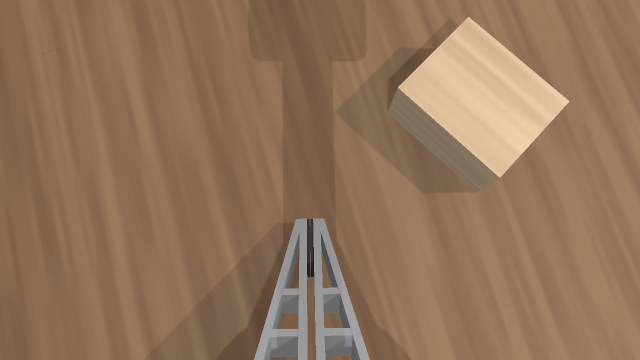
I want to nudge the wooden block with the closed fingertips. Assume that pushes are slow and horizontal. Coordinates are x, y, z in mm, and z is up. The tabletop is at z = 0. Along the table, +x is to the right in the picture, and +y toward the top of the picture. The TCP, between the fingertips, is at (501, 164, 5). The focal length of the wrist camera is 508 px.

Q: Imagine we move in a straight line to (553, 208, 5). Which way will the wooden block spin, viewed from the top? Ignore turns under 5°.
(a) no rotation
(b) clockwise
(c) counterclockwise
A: b

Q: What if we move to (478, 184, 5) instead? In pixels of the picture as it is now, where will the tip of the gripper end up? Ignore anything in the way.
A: (233, 162)

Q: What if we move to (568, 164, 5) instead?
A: (531, 226)
